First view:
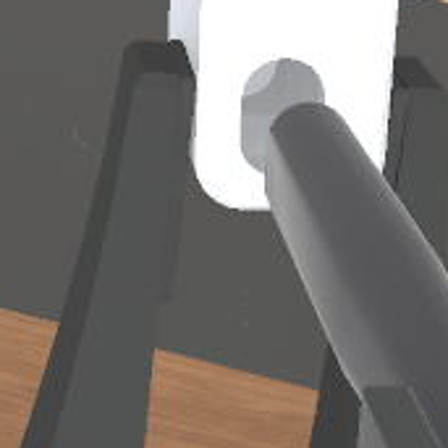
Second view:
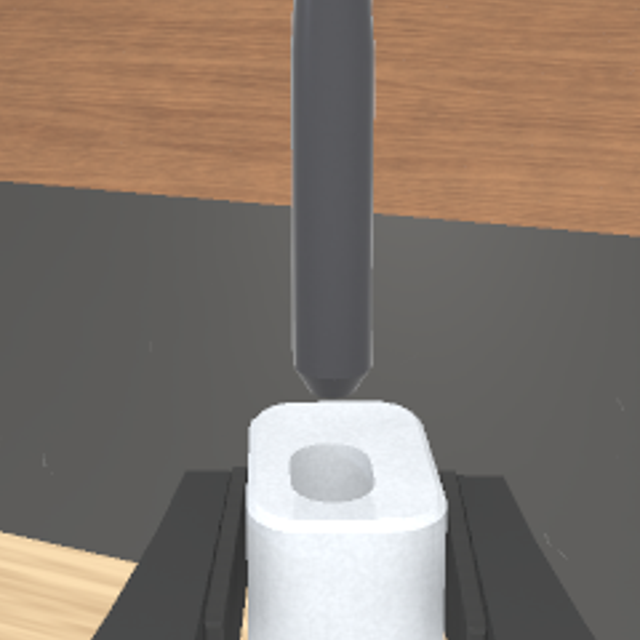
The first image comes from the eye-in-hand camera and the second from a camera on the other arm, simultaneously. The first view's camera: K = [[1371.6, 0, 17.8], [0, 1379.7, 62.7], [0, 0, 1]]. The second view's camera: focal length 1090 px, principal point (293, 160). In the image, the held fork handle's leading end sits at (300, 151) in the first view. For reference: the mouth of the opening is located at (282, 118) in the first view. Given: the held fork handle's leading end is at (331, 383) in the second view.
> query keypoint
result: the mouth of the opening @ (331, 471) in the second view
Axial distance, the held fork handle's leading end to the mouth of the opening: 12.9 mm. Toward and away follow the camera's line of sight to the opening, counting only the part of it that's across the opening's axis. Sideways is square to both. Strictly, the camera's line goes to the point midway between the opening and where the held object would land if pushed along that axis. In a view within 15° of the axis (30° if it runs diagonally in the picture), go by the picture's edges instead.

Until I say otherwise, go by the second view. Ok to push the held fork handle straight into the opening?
Yes. It's lined up and straight, so push it straight in.
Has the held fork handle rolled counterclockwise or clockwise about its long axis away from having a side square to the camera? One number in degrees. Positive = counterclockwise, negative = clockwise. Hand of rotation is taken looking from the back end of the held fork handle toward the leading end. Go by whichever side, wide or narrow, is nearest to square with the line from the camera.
3.2
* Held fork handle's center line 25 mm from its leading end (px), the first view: (344, 232)
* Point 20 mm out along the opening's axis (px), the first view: (311, 172)
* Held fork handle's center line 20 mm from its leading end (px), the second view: (331, 241)
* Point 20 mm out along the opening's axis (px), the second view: (331, 334)
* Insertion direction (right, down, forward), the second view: [0.01, 0.98, 0.20]
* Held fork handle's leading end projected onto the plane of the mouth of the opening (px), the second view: (331, 471)
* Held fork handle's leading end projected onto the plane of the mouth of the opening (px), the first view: (282, 118)
